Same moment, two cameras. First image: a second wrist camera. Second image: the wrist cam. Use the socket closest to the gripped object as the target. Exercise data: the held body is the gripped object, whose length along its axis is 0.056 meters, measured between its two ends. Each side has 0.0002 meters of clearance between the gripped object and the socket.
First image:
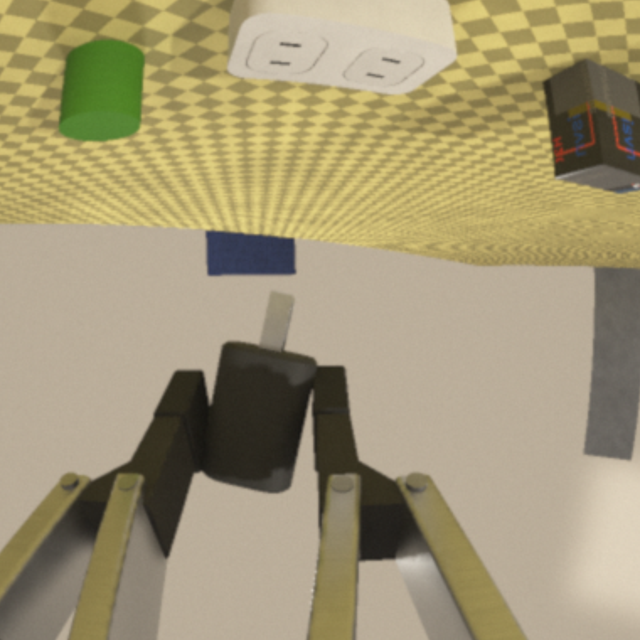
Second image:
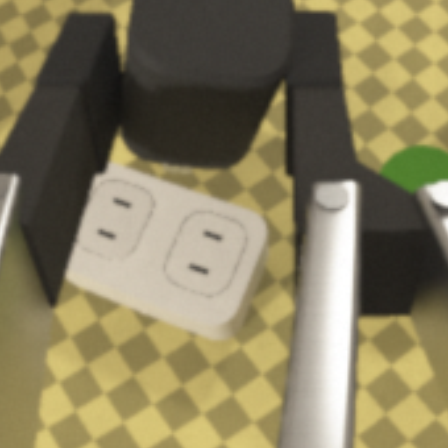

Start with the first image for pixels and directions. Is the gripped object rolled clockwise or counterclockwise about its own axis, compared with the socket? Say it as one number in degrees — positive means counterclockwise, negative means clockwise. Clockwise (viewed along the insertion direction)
19
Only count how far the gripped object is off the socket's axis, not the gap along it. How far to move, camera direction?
2.1 mm away from the camera.
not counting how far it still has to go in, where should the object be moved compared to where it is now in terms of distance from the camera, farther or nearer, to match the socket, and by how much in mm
farther, 2.1 mm
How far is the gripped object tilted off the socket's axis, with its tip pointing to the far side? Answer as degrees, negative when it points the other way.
4
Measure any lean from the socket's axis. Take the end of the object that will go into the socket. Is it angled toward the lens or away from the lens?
Away from the lens
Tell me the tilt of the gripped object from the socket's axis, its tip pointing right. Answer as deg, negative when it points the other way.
14
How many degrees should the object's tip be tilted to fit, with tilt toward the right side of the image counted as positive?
-14°
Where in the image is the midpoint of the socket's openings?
(285, 54)
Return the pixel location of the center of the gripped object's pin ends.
(283, 294)
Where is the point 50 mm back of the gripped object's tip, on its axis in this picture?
(250, 456)
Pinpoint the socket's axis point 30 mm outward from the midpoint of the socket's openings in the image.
(286, 136)
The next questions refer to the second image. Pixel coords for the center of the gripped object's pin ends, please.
(178, 145)
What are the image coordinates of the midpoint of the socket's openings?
(206, 252)
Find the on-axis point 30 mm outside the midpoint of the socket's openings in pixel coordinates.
(195, 217)
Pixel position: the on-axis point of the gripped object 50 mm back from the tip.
(209, 31)
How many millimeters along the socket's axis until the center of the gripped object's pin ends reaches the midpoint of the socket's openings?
79.1 mm
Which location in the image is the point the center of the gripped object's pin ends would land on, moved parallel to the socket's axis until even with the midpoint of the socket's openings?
(212, 258)
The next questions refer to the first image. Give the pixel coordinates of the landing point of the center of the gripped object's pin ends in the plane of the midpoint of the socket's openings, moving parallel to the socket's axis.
(277, 51)
